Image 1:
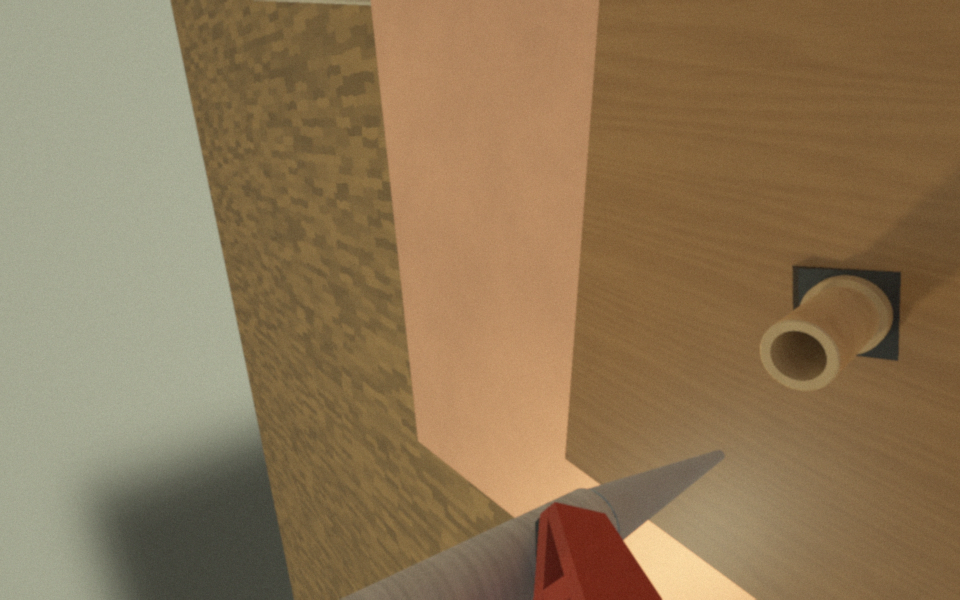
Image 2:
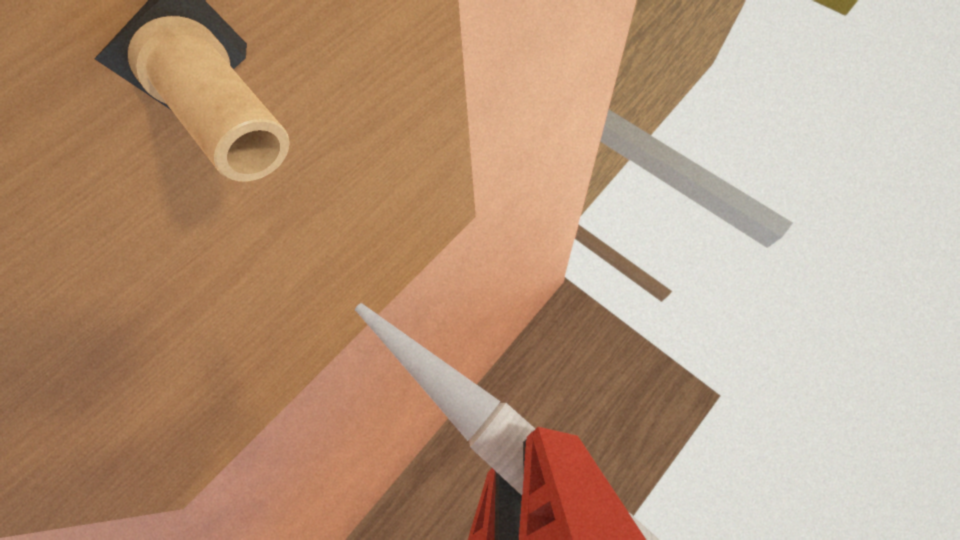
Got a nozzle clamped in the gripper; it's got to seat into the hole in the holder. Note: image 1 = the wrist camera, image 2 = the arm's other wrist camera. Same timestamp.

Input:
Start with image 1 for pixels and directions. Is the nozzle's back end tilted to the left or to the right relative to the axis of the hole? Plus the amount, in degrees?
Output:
8 deg left
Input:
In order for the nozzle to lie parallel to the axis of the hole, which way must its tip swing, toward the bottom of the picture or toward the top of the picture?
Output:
Up
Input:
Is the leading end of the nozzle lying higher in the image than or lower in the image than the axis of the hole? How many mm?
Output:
2.4 mm lower
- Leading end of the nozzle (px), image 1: [720, 454]
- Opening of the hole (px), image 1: [797, 355]
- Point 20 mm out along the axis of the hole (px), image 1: [765, 384]
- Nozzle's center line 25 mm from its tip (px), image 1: [632, 500]
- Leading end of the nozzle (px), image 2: [358, 306]
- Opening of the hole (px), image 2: [254, 152]
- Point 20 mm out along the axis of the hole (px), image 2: [300, 208]
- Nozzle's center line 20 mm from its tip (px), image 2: [431, 373]
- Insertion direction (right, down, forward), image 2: [-0.65, -0.70, 0.28]
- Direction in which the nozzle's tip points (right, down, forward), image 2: [-0.76, -0.63, 0.18]
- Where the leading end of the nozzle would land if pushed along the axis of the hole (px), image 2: [237, 154]
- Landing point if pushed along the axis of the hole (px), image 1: [810, 369]
